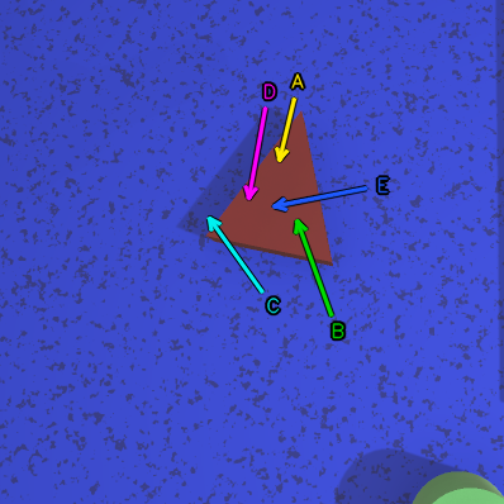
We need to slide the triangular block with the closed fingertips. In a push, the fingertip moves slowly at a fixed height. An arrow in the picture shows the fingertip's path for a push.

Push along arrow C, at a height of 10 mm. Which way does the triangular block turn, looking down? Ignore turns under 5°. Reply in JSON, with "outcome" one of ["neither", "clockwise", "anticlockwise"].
{"outcome": "clockwise"}
